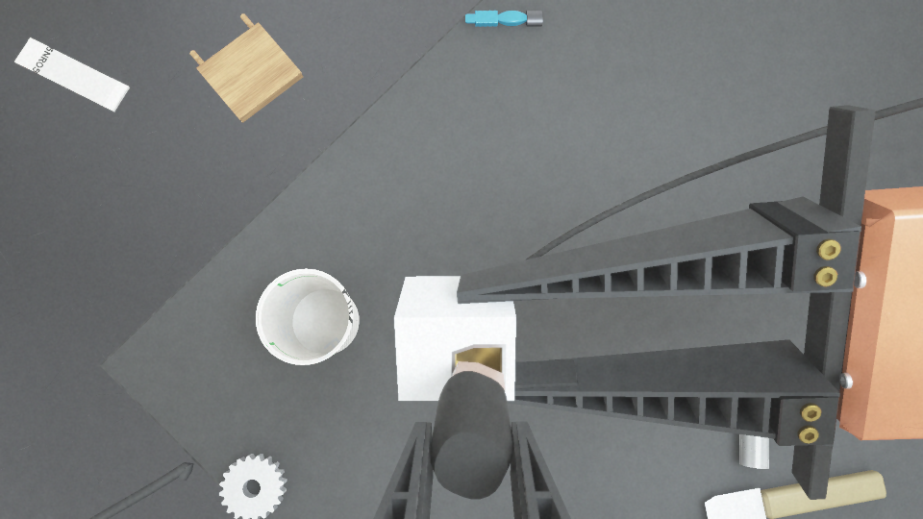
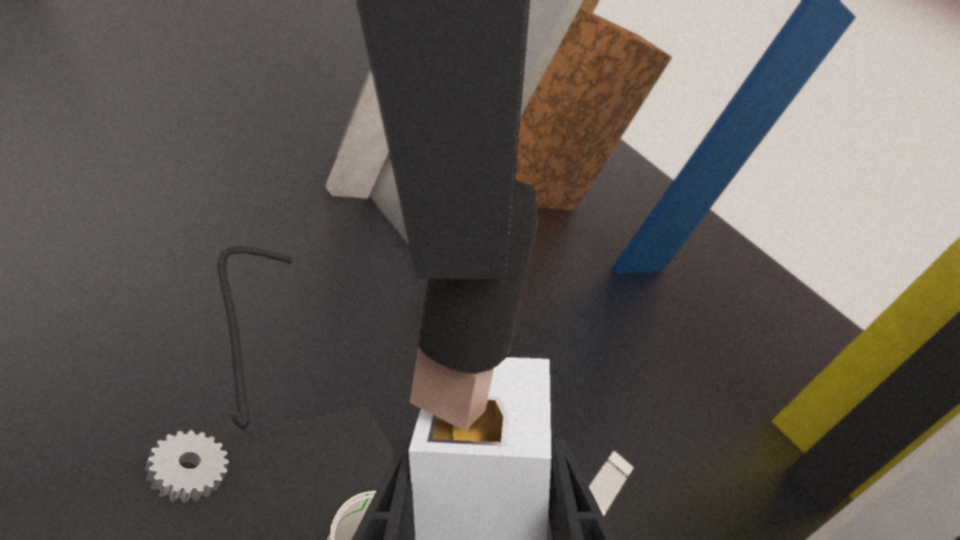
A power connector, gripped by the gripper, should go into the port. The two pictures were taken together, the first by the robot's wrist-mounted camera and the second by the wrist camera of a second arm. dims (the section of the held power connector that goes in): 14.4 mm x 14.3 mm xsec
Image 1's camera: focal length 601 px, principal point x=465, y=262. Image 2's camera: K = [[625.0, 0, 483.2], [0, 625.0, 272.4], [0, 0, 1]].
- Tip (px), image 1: x=472, y=384
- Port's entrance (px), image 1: x=478, y=368
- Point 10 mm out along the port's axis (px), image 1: x=479, y=385
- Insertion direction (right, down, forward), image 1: [0.01, -0.34, 0.94]
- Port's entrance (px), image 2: x=470, y=418
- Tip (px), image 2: x=454, y=401
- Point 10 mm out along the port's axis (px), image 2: x=469, y=381
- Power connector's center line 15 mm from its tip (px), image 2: x=464, y=345
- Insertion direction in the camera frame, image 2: [0.01, 0.91, 0.42]
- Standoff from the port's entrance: 3.0 mm
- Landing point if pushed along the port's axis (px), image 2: x=454, y=412
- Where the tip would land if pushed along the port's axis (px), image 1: x=472, y=379

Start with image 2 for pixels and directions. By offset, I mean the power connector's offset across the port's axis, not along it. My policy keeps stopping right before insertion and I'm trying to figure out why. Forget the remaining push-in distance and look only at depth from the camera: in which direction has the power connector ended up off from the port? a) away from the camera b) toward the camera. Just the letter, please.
a

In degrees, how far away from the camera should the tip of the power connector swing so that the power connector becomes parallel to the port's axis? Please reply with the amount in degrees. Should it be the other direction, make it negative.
-0.5

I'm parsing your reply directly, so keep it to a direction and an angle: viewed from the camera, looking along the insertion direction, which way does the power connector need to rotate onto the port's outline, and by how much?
counterclockwise 24.2°

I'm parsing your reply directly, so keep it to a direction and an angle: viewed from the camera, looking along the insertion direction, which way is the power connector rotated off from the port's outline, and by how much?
clockwise 24.2°

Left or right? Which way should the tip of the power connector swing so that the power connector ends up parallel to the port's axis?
Right

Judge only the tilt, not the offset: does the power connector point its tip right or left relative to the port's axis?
Left
